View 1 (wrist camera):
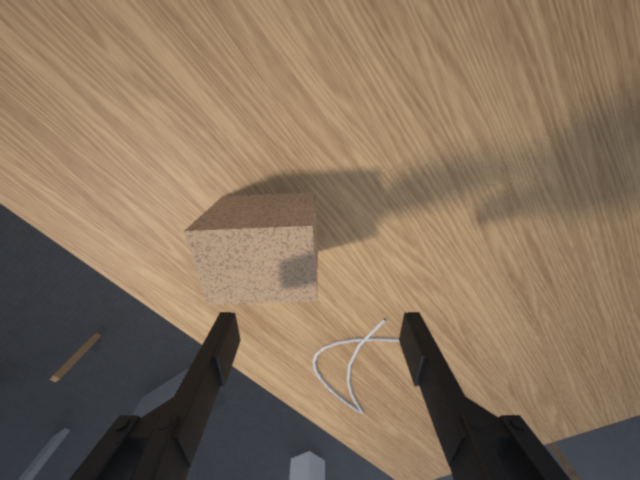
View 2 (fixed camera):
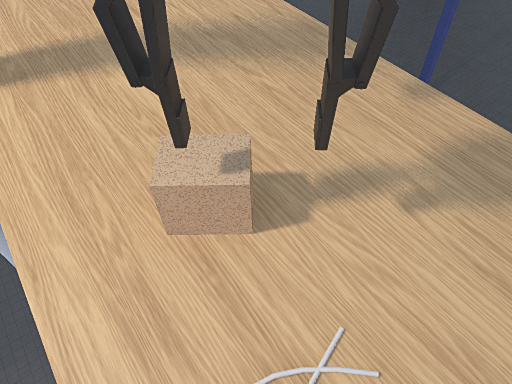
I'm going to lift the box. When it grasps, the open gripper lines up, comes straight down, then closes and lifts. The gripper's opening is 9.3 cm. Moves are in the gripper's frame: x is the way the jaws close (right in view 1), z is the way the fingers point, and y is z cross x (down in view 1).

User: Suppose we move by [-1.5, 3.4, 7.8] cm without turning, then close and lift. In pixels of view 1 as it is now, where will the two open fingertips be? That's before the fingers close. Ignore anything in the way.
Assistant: [251, 288] and [354, 288]

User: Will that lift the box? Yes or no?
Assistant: No
